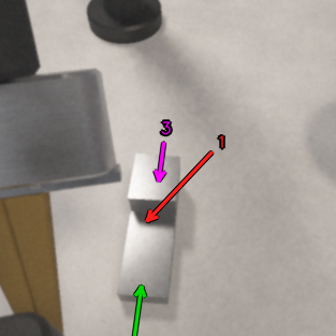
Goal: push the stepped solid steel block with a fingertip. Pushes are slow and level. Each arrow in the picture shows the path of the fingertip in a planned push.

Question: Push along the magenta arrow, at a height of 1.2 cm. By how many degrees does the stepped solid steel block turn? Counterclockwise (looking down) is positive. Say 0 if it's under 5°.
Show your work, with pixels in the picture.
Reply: The push goes from (163, 143) to (158, 180).
In the picture, it goes mostly down.
The center of mass is at (153, 216).
The push's line passes through the center of mass.
Pushing down, through the center of mass, slides it with almost no turn.
Answer: 0
